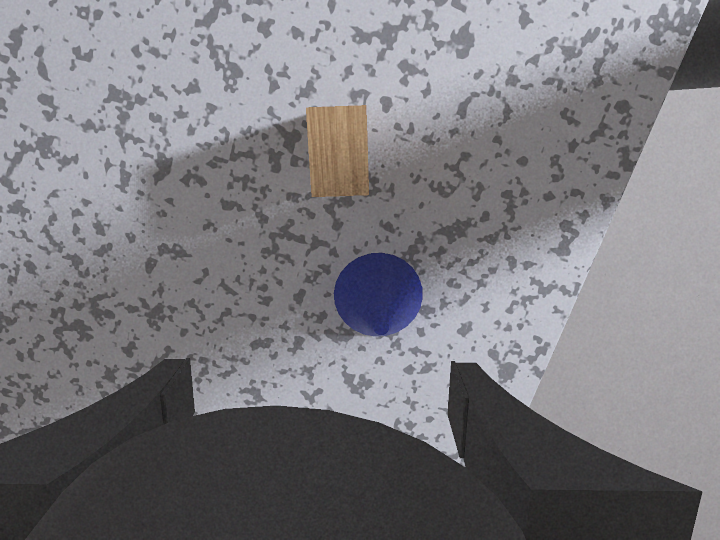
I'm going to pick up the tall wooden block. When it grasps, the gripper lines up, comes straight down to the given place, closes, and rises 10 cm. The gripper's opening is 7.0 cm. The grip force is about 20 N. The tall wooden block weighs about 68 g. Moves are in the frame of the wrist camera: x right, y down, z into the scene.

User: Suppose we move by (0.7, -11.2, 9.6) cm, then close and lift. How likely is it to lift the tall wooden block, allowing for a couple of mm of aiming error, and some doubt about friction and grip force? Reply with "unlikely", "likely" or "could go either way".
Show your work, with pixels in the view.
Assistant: Open fingertips: (274, 93) and (427, 95)
Their height above the table: 9.5 cm
Way in: clear.
The fingers overlap it by 2.1 cm from their tips.
Width at the pads: 2.6 cm
Once gripped, the pads press on it head-on.
Weight: about 68 g
Center of mass: (342, 144), 1.9 cm horizontally from the middle of where it's gripped
The pads can hold that.
Answer: likely

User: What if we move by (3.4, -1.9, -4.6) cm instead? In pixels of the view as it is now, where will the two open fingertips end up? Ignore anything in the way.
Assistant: (297, 339) and (677, 343)

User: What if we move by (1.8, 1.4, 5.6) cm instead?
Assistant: (288, 388) and (472, 390)
